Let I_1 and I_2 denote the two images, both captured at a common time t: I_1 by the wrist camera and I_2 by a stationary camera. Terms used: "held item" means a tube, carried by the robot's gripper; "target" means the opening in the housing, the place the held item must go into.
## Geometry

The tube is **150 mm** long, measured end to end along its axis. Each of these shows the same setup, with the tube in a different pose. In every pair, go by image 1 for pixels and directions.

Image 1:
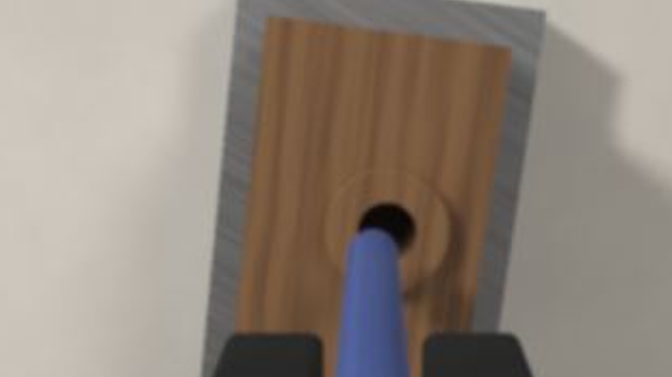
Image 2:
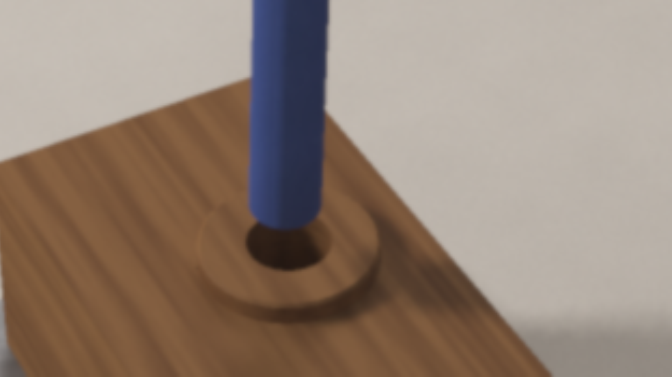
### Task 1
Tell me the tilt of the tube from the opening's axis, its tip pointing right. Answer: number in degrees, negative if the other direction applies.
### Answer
0
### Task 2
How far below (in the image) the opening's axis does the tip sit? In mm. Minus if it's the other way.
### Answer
3.0
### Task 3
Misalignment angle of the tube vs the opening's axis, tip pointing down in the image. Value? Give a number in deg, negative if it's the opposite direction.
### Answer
-3
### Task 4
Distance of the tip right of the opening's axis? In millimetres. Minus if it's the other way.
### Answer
-2.6

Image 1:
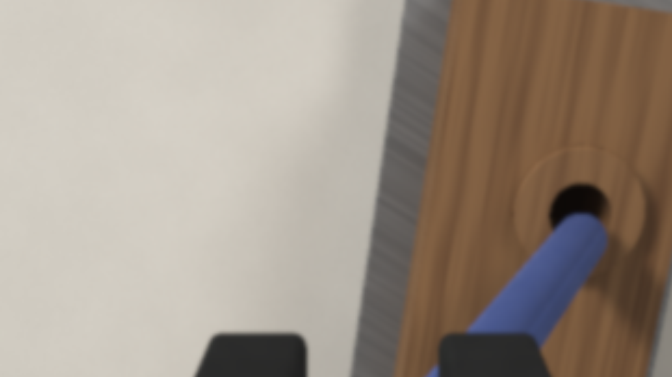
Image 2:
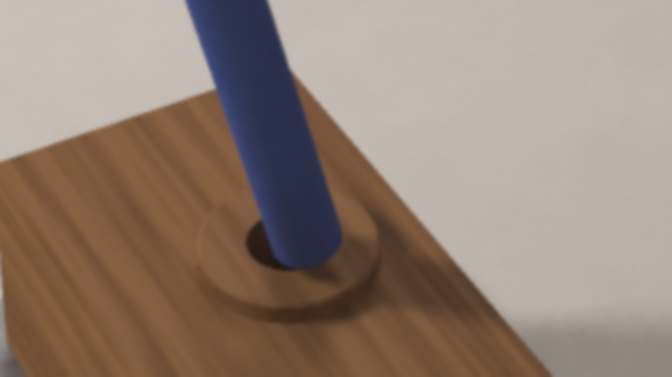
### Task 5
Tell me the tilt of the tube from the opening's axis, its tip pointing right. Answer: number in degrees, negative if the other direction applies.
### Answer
15
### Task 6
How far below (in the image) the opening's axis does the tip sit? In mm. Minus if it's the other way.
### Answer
4.0
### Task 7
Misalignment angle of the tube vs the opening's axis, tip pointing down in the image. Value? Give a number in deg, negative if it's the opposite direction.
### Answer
0
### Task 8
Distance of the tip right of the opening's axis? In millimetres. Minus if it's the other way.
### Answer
0.0

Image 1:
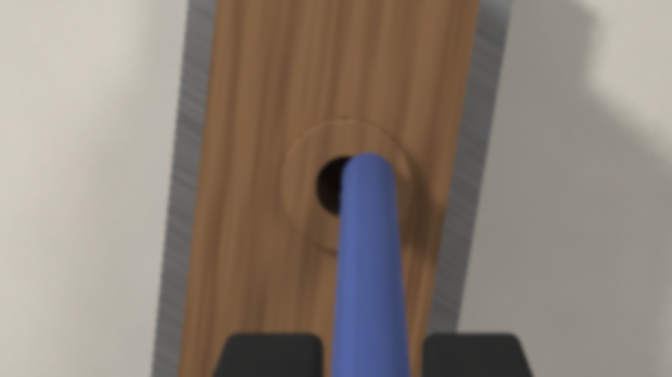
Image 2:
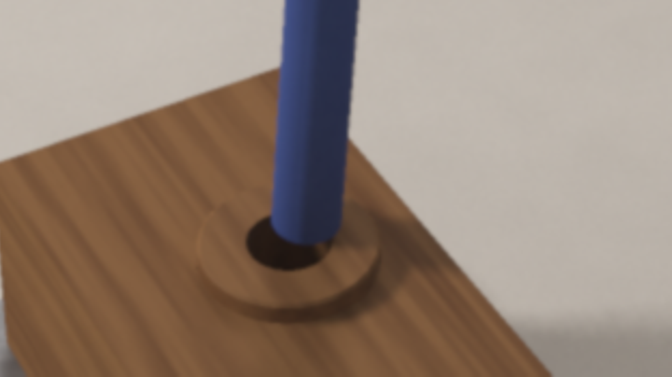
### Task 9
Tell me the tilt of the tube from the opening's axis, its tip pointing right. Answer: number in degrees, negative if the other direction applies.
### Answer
0
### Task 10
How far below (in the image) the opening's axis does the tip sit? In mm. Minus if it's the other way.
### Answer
-1.6
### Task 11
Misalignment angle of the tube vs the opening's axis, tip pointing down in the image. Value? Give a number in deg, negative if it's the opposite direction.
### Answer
-5
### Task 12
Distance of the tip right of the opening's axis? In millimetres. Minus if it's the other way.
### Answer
3.9

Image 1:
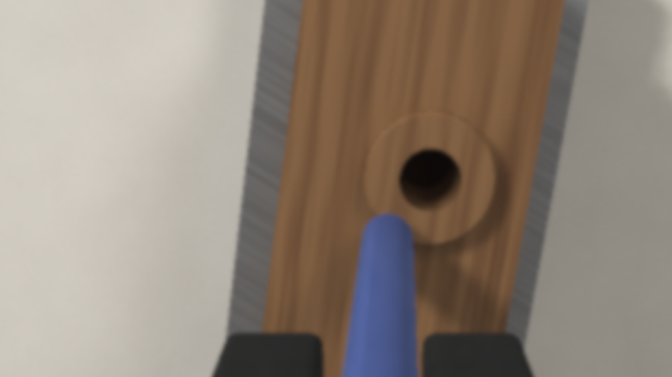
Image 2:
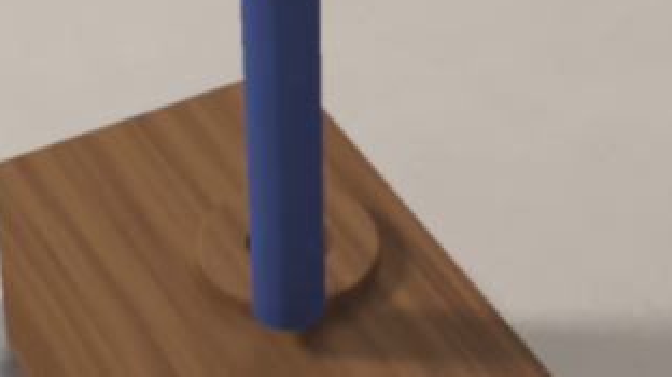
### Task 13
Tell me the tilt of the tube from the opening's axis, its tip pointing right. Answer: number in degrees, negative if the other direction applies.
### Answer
1
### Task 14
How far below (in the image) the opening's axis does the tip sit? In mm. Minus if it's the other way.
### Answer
10.2
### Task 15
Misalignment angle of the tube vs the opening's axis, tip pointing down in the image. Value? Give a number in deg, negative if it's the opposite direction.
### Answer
0
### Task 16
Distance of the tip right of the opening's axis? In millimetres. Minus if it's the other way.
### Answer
-7.5

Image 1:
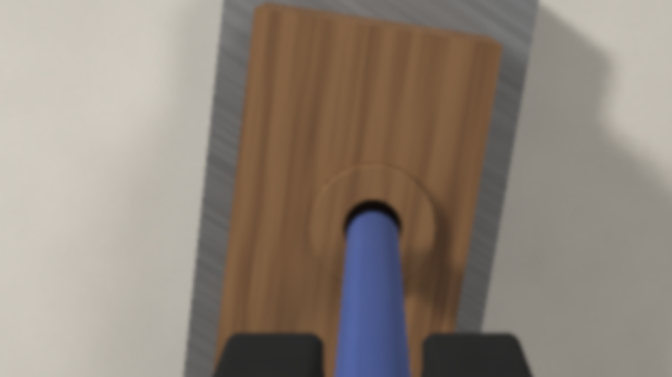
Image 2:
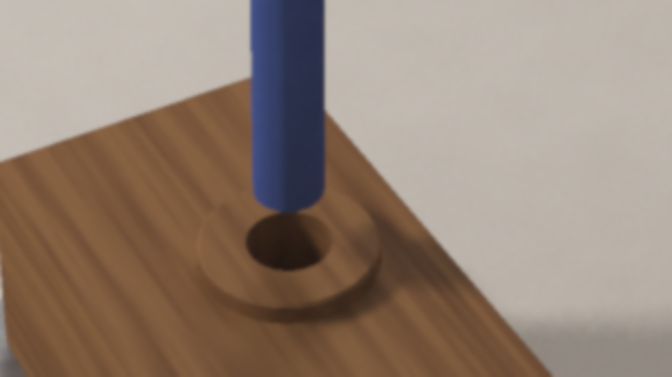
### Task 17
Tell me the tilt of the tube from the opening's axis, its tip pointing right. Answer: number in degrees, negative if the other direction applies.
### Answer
0
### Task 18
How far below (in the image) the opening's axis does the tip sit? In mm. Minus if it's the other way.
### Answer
0.0
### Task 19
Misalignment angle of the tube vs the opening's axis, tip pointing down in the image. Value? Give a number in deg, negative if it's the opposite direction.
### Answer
0
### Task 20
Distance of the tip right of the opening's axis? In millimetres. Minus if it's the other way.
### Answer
0.0
